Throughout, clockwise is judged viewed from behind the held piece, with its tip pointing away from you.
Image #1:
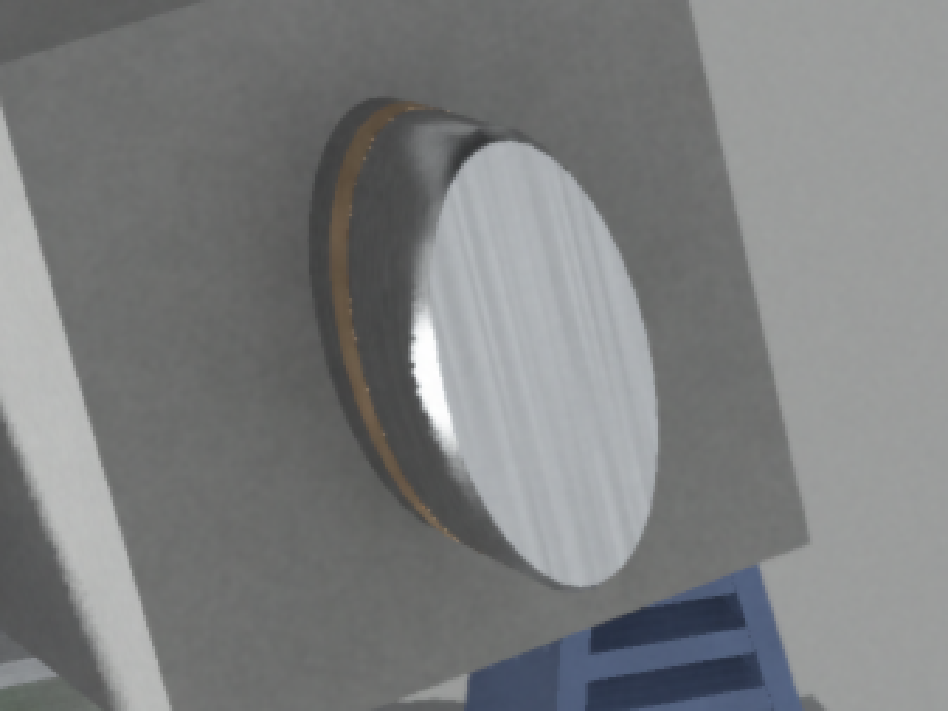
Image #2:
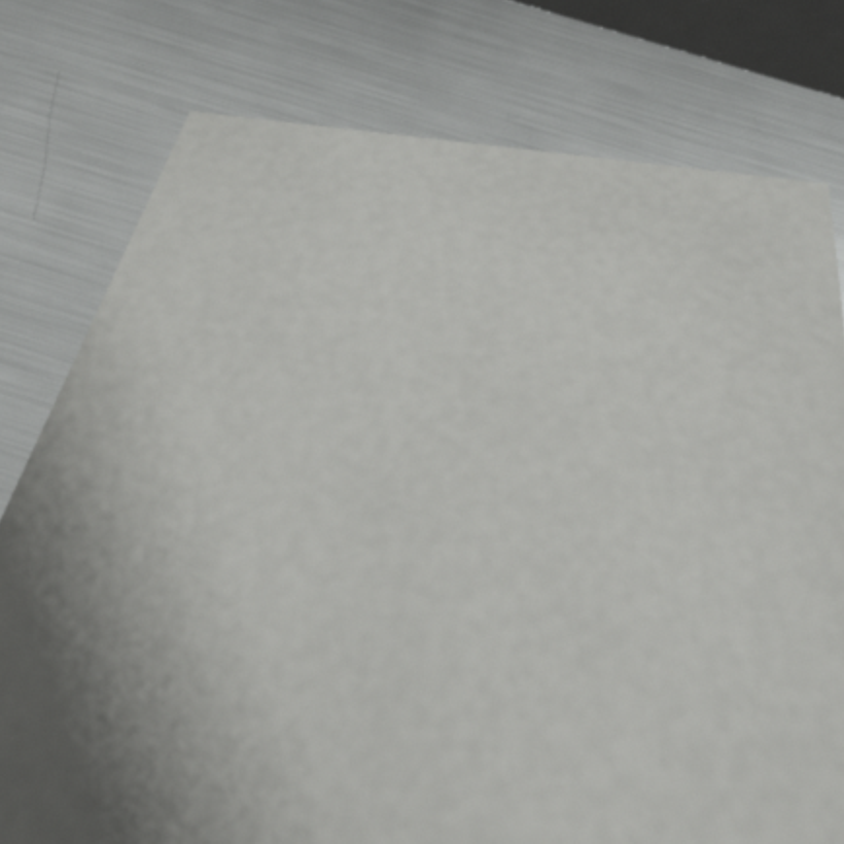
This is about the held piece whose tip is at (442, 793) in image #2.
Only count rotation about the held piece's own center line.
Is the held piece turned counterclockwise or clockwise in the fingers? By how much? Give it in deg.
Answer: 11° clockwise

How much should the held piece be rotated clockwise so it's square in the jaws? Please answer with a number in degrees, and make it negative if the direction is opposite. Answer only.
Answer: -11
